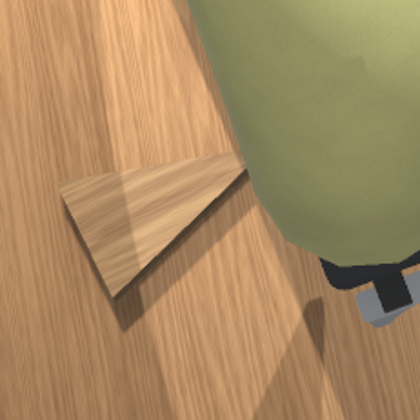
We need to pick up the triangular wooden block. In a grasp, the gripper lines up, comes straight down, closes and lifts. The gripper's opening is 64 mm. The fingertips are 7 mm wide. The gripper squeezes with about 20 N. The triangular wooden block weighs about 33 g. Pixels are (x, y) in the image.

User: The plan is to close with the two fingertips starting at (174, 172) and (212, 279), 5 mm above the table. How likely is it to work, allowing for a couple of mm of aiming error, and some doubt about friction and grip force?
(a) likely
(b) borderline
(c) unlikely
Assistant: c
